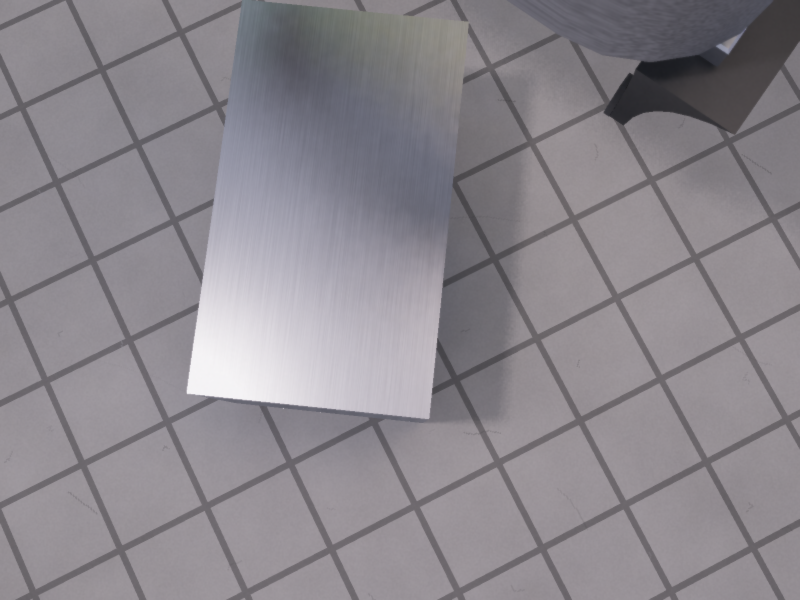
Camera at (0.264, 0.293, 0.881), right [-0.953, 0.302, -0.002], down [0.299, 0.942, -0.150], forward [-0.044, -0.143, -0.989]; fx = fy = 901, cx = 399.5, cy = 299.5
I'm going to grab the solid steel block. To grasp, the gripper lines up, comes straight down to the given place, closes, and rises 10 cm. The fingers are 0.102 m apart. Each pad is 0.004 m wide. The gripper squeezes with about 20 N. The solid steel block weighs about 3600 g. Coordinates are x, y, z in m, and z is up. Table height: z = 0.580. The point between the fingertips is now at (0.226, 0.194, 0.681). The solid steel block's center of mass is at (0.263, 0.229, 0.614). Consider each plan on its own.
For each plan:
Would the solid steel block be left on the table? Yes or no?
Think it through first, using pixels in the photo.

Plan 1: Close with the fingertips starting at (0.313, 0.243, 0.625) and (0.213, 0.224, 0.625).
Open fingertips: (184, 322) and (495, 159)
Their height above the table: 0.045 m
Way in: clear.
The fingers overlap it by 0.024 m from their tips.
They meet a corner or a slope.
That's too steep for friction to hold.
Answer: Yes

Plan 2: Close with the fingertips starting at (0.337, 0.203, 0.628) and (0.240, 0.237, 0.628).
Open fingertips: (67, 213) and (421, 225)
Their height above the table: 0.048 m
Way in: a finger hits the solid steel block at (428, 201).
Answer: Yes
